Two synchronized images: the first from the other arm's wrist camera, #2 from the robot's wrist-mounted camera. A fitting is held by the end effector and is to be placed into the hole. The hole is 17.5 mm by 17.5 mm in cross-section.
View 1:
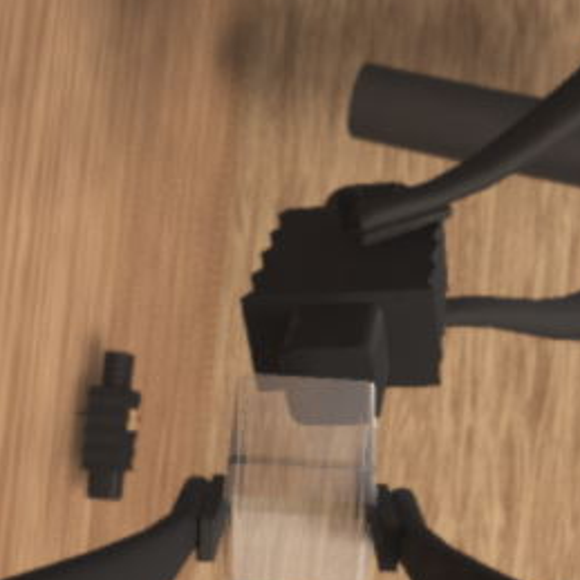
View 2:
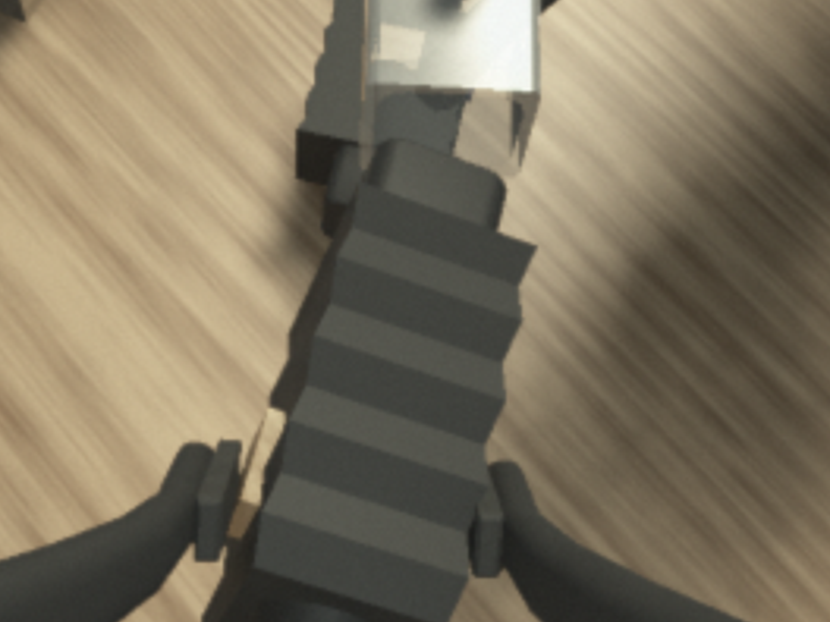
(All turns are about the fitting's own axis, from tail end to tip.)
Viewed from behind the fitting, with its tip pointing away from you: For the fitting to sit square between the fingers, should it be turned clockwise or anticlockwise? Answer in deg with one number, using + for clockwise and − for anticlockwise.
-13

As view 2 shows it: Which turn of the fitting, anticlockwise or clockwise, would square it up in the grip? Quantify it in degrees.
13° anticlockwise

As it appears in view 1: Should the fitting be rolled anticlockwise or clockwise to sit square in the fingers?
clockwise
